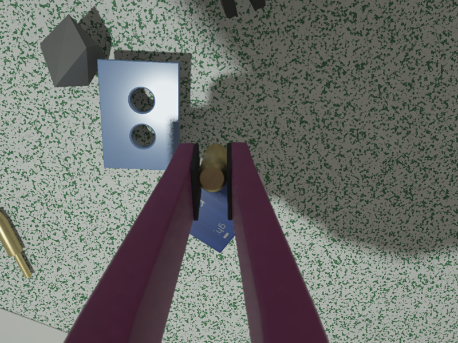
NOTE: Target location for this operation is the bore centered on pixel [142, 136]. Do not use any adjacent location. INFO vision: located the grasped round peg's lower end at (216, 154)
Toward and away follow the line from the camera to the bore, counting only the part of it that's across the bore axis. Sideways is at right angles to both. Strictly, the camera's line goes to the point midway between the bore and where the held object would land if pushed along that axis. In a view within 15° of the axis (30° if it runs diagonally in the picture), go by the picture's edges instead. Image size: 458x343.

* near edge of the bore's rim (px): (147, 126)
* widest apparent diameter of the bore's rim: 24 px
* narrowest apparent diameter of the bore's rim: 22 px
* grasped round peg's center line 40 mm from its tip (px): (212, 172)
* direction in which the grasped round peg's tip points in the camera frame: [0.00, -0.22, 0.98]
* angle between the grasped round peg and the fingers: 15 deg
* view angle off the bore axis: 18 deg
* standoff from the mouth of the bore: 8.8 mm
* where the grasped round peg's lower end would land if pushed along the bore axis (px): (216, 149)
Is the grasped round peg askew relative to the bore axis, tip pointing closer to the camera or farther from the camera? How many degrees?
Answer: farther, 5 deg
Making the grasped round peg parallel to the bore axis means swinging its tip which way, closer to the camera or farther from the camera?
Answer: closer
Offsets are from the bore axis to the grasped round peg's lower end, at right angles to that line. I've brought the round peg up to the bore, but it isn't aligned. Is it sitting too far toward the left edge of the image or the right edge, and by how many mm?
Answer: The right edge, 36.0 mm
